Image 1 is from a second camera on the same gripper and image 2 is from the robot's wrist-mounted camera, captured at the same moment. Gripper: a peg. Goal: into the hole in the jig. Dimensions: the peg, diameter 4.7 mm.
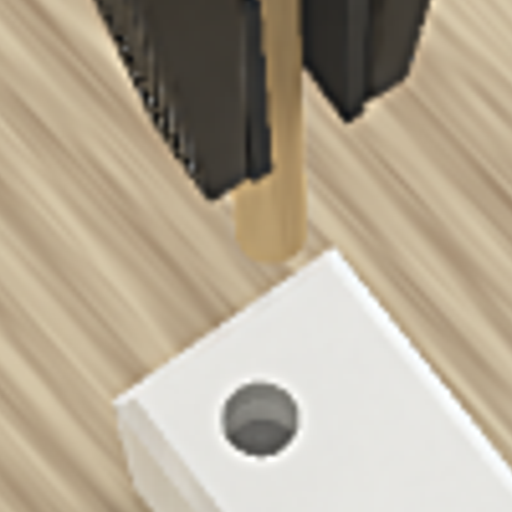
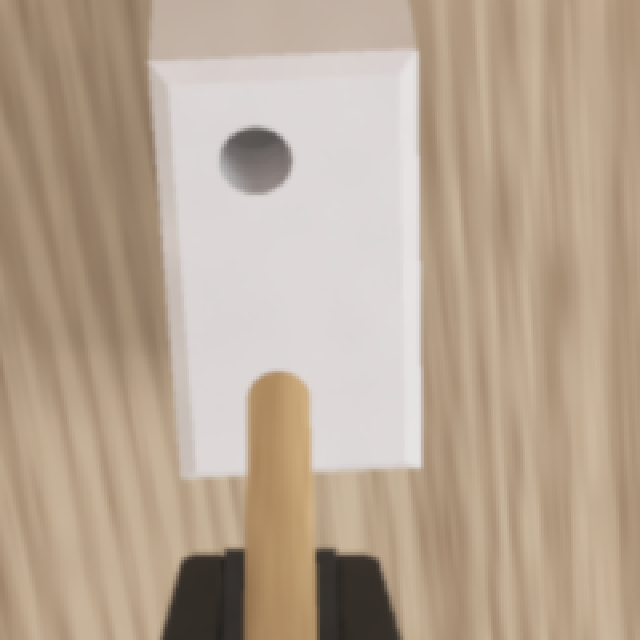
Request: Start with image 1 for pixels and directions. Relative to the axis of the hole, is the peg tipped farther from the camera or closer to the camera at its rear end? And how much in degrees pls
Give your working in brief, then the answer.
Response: If it were straight, the peg would be seen about 23° from end-on
It's seen about 23° from end-on
Its rear end leans 23 - 23 = 0°
So: 0°

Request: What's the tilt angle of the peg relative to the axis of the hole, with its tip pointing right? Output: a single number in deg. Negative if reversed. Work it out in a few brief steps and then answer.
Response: Tip at [271, 230]
10 mm back along its center line: [266, 165]
If it were straight, that would be at [269, 163]
The difference has a component of 2.4 px left
At about 16.51 px/mm, that's 2.4 / 16.51 = 0.1 mm
Its rear end leans asin(0.1 / 10) = 1° that way, so its tip points right
So: +1
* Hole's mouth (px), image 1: [260, 419]
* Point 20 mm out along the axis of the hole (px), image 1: [254, 332]
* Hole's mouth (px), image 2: [255, 161]
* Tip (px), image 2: [278, 398]
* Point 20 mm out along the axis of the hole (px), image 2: [258, 266]
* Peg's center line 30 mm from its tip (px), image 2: [280, 635]
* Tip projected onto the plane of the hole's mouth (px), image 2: [269, 172]
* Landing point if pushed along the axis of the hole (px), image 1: [279, 421]
